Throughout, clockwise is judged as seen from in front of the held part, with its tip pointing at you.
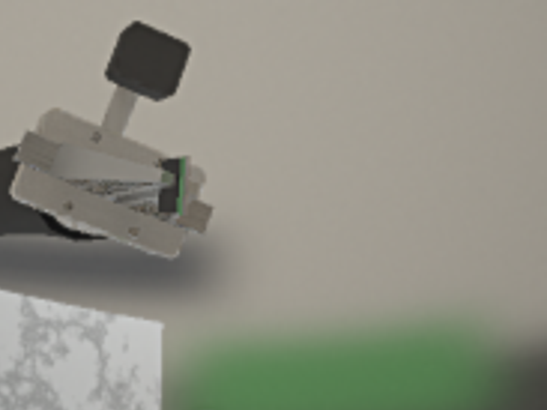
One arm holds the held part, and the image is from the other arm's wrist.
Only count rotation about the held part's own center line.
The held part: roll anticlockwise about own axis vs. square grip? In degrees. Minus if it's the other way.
17
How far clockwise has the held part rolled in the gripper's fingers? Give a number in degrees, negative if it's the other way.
-17
